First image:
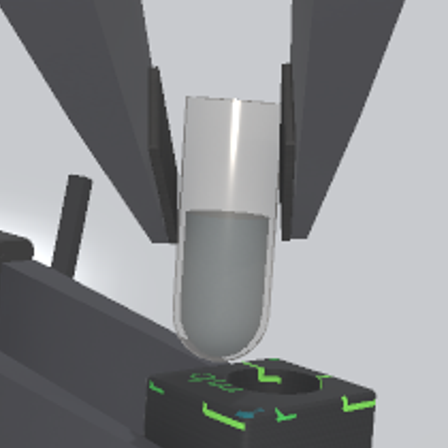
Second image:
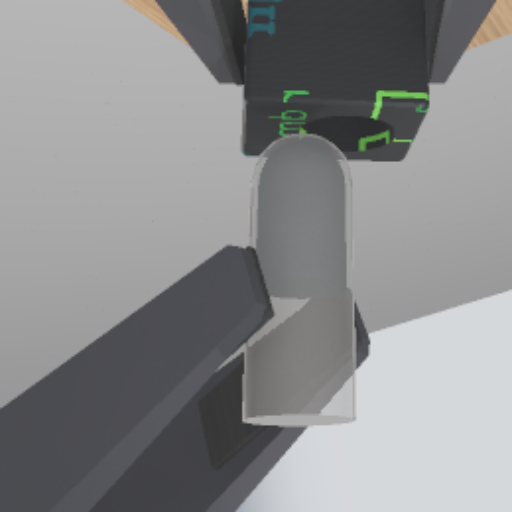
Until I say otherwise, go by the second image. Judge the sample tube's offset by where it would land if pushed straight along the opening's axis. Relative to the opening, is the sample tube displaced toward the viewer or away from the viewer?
Toward the viewer
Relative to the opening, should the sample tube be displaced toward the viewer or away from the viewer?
Away from the viewer
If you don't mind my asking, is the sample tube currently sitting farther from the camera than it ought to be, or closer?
closer
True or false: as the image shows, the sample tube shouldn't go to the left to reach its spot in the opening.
True
